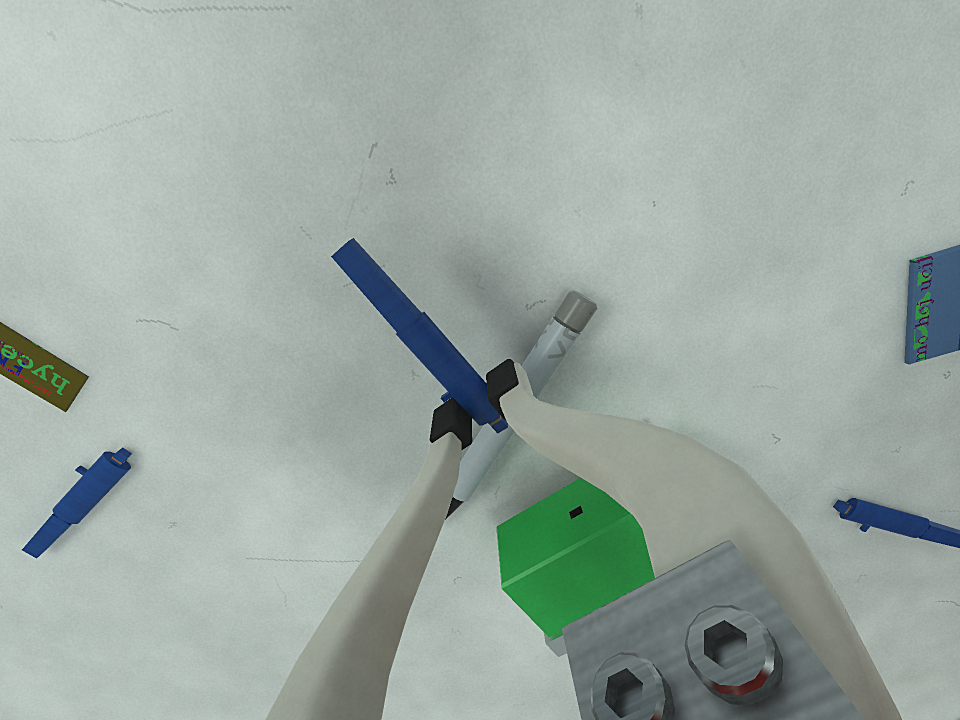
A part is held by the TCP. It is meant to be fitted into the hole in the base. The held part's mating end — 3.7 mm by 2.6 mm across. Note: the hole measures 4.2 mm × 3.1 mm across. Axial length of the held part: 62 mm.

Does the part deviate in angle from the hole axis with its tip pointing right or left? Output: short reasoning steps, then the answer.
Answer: Tip at (503, 427)
50 mm back along its center line: (378, 287)
If it were straight, that would be at (385, 282)
The difference has a component of 8.8 px left
At about 4.17 px/mm, that's 8.8 / 4.17 = 2.1 mm
Its tail end leans asin(2.1 / 50) = 2° that way, so its tip points right
Final answer: Right
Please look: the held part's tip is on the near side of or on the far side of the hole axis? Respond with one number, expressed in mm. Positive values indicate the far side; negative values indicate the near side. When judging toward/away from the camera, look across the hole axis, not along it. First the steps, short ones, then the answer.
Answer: Tip at (503, 427), hole at (575, 512)
Gap along the axis ≈ 41.0 mm
Pushed straight in, it lands at (578, 521)
Its miss has a component of 8.8 px to the near side
Scale that way ≈ 2.3 px/mm
Offset = 8.8 / 2.3 = 3.8 mm
Final answer: -3.8
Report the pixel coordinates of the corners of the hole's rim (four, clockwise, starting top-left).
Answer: (569, 512), (580, 505), (582, 512), (571, 518)
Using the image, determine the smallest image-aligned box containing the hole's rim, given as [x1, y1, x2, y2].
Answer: [569, 505, 582, 518]
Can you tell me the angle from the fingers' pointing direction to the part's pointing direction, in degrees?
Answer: 90
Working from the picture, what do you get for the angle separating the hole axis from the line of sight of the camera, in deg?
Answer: 49
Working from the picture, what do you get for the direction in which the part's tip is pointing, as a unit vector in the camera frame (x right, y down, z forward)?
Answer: [0.62, 0.72, 0.31]
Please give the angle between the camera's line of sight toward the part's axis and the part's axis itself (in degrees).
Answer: 63
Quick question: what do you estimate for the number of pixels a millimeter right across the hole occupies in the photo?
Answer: 3.2
